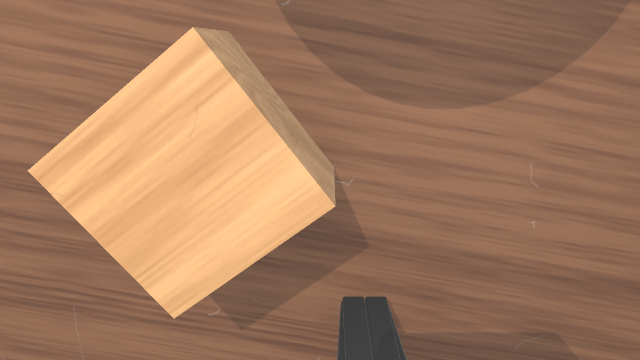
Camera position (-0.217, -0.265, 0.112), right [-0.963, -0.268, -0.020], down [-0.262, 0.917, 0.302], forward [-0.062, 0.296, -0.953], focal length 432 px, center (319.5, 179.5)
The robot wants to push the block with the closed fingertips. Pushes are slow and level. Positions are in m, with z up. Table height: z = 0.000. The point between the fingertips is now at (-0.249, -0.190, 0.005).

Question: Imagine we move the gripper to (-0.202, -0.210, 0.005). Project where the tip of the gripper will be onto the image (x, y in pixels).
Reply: (219, 230)

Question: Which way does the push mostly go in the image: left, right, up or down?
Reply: left

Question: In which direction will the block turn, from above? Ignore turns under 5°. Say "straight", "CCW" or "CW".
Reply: CW

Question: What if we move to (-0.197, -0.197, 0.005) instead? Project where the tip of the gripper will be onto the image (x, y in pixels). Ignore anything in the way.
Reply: (191, 268)
